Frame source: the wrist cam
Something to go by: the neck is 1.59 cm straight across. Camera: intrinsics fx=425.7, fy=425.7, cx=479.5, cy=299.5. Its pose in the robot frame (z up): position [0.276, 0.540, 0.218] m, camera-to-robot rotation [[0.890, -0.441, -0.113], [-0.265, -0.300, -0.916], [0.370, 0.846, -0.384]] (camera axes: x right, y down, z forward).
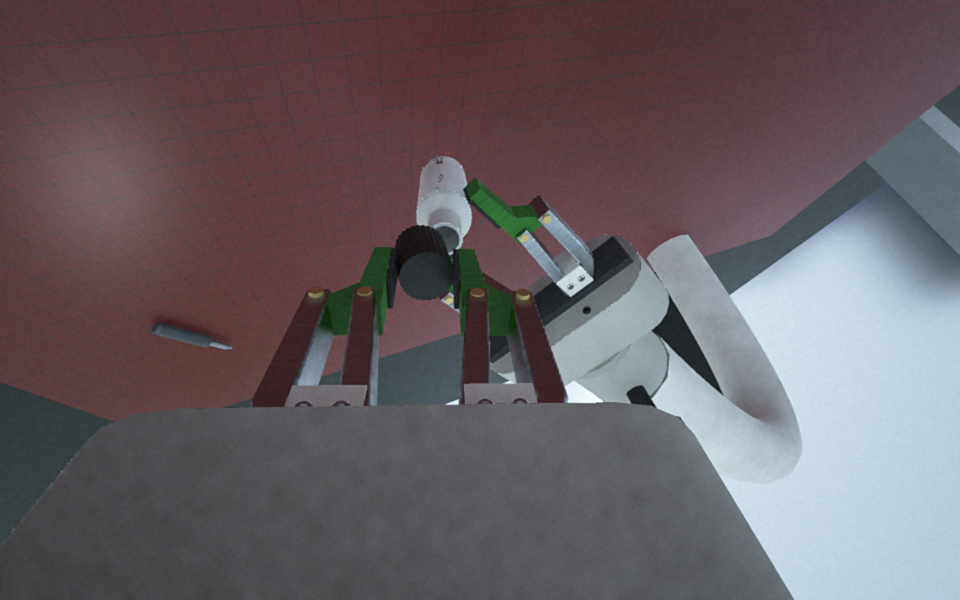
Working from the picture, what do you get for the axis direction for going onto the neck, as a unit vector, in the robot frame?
[0.08, -0.57, -0.82]

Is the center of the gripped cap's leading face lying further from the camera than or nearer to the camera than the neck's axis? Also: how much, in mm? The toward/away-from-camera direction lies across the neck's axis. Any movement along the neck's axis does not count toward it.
Further, 2.0 mm

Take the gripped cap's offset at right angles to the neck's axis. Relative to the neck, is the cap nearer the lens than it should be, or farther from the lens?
Farther

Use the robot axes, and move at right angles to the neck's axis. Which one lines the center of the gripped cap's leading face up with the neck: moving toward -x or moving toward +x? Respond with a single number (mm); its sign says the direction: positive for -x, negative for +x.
-10.0

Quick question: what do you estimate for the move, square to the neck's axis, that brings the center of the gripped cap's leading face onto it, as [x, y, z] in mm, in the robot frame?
[10.0, -2.5, 2.8]

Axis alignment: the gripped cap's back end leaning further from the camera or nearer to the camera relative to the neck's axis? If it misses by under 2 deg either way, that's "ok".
ok
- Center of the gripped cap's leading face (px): (420, 247)
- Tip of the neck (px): (444, 239)
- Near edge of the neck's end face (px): (445, 222)
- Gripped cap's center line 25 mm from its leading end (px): (427, 276)
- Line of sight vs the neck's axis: 25.9 deg
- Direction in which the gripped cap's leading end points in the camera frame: [-0.22, -0.54, 0.81]
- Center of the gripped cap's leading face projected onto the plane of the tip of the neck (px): (420, 242)
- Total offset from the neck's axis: 10.7 mm
